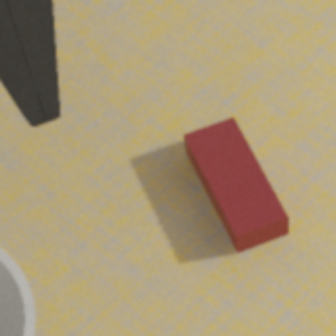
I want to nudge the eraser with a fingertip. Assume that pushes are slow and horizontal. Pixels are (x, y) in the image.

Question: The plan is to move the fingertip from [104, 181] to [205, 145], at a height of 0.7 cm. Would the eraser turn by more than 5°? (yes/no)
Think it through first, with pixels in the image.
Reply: In the image, it goes mostly right.
The center of mass is at [235, 183].
The push's line passes above the center of mass.
Pushing right, above the center of mass, turns it clockwise.
Answer: yes
